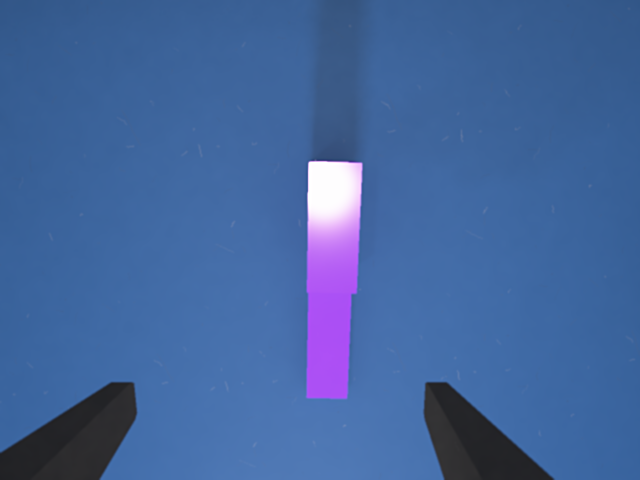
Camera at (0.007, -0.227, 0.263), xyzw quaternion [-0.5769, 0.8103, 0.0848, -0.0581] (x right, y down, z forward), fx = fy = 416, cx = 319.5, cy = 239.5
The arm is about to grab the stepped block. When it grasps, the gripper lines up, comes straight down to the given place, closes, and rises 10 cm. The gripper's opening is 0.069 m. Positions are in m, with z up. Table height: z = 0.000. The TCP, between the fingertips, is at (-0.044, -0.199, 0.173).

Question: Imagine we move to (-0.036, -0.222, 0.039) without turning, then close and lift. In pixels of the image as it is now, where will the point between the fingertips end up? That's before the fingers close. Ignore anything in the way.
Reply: (338, 232)

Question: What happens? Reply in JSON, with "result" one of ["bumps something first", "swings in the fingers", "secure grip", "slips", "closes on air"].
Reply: {"result": "secure grip"}

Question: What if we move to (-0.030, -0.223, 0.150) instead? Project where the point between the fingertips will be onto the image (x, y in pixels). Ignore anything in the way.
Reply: (348, 283)

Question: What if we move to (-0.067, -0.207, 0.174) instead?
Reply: (340, 467)

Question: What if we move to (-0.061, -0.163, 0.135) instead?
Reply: (208, 407)
